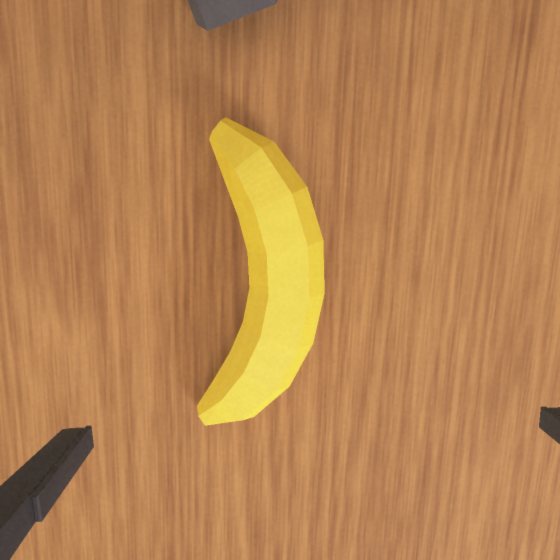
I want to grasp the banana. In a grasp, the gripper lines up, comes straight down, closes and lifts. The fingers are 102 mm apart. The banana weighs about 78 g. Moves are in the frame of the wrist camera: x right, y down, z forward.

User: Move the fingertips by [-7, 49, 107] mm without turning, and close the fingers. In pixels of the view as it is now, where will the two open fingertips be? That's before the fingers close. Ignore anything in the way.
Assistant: [179, 455] and [389, 445]

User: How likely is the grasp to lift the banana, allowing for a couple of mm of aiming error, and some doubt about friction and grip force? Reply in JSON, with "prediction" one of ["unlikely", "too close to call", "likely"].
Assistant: {"prediction": "unlikely"}

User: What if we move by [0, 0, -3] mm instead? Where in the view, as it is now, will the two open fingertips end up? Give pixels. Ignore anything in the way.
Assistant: [88, 440] and [545, 420]

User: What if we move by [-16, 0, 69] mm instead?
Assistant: [130, 369] and [389, 359]
